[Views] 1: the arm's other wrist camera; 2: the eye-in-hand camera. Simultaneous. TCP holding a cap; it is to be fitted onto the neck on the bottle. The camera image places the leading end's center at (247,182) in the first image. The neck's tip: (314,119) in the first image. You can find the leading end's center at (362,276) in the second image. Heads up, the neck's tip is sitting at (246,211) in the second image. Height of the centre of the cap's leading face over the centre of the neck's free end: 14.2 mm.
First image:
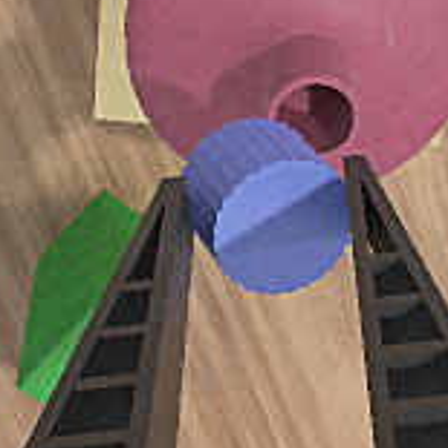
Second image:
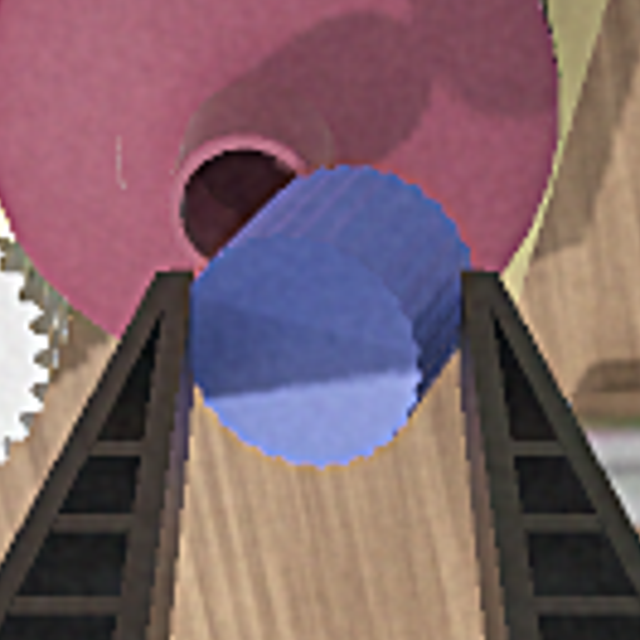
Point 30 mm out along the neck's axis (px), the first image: (335,235)
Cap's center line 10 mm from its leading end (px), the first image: (274,215)
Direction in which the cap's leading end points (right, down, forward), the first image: [-0.34, -0.40, 0.85]
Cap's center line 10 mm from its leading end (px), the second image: (316,331)
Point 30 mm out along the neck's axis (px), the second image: (214,365)
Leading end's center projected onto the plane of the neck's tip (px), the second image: (367,210)
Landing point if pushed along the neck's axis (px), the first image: (243,131)

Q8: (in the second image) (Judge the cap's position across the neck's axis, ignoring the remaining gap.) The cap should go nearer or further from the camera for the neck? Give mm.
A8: Further, 1.6 mm.

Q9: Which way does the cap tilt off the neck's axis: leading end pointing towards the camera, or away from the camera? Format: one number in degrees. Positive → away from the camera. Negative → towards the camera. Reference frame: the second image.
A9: -4

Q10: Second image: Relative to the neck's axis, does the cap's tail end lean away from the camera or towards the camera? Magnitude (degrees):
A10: 4 degrees away
